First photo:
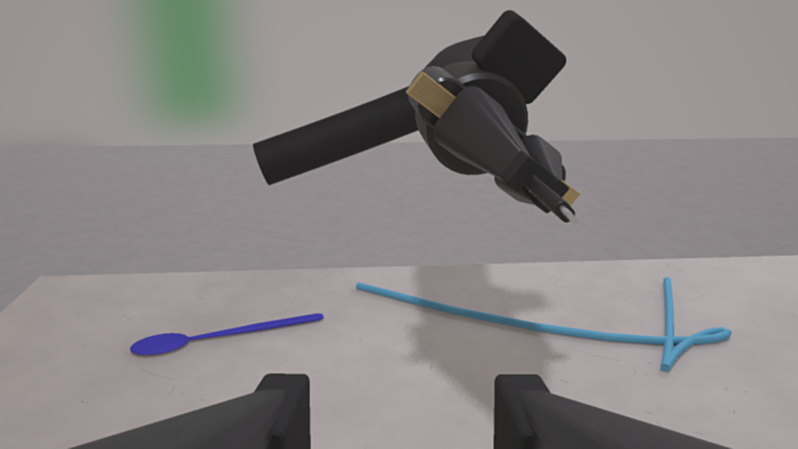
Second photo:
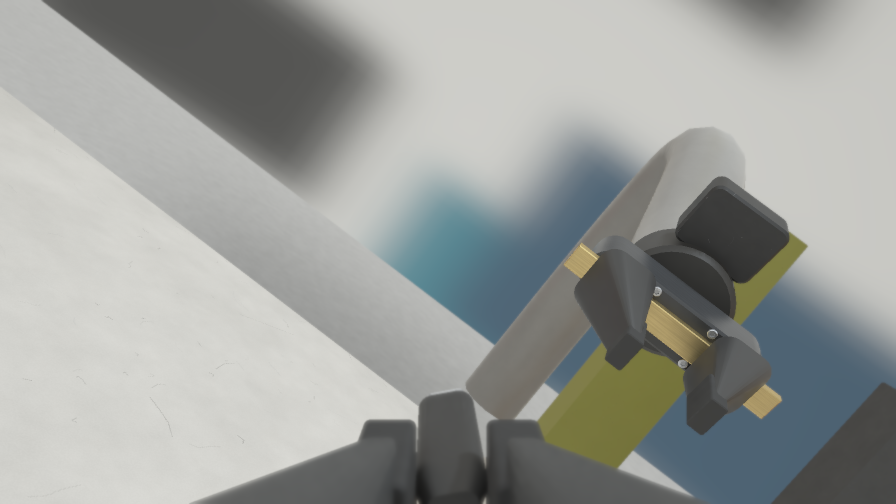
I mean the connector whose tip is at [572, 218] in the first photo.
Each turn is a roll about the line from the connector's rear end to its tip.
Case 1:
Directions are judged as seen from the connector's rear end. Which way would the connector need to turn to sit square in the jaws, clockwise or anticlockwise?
Clockwise
